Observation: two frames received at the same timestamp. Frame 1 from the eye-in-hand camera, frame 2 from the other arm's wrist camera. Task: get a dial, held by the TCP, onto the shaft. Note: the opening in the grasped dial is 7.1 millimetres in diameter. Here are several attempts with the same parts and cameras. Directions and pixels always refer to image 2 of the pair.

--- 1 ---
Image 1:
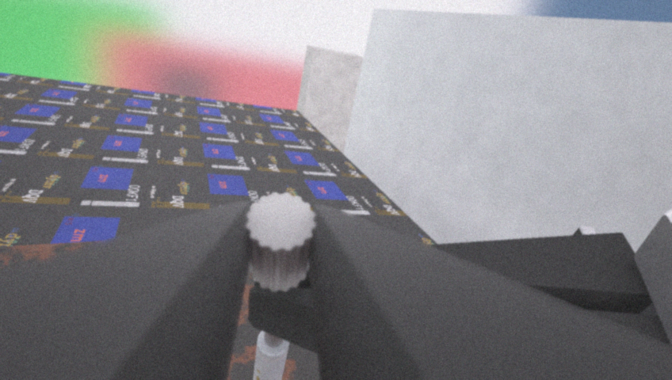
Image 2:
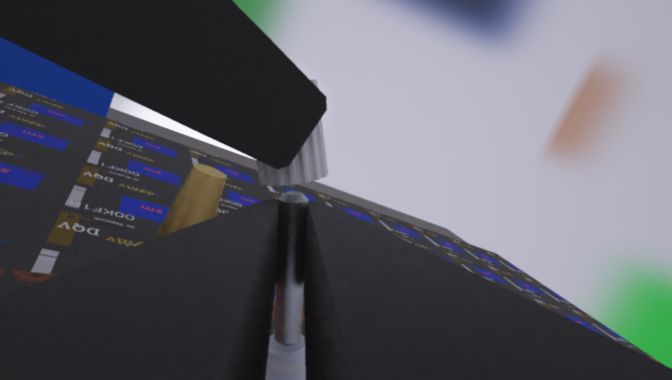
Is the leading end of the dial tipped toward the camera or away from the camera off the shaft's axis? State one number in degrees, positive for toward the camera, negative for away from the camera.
2

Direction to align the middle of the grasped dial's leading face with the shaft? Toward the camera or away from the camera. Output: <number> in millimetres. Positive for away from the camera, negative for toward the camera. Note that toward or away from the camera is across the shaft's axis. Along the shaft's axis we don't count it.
-1.7

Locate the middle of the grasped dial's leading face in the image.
(294, 178)

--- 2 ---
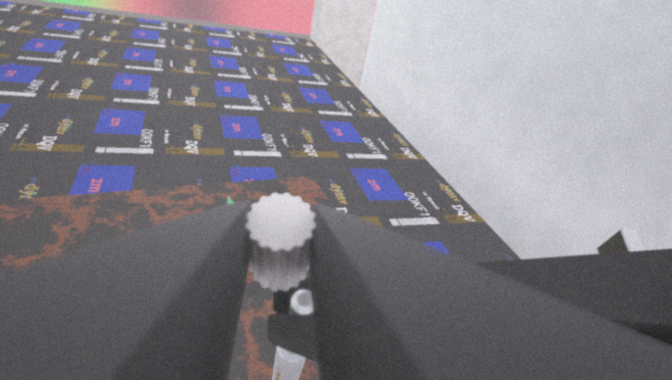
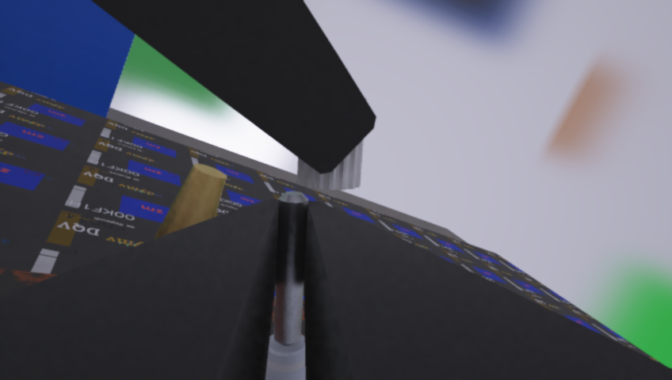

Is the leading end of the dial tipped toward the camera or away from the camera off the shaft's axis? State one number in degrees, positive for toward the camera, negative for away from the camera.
2

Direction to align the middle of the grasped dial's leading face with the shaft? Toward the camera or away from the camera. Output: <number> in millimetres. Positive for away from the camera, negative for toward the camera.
-8.5

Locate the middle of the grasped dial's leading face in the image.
(328, 183)

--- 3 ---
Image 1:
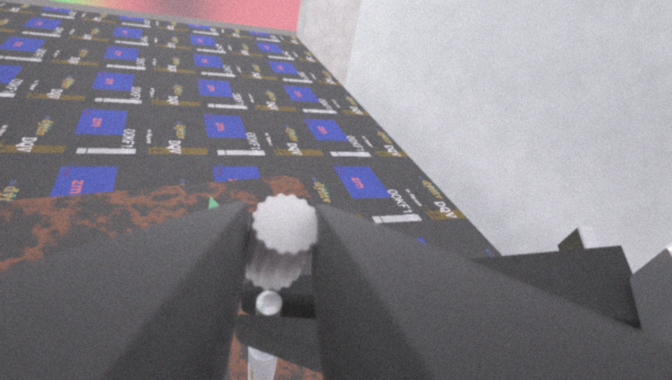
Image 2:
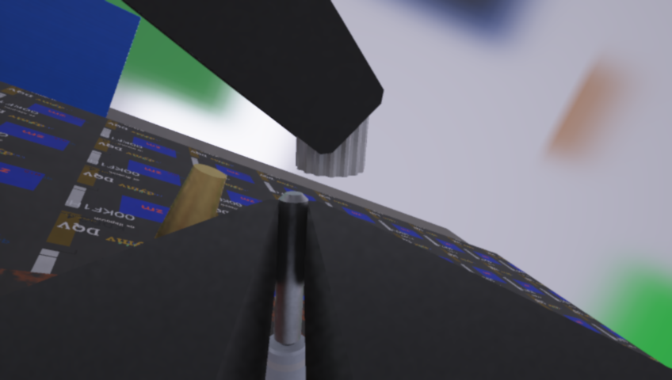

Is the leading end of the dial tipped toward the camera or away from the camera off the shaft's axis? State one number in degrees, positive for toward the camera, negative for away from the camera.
-7

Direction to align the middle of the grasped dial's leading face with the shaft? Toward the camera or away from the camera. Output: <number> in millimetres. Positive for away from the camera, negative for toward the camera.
-1.3

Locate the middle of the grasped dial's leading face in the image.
(330, 167)
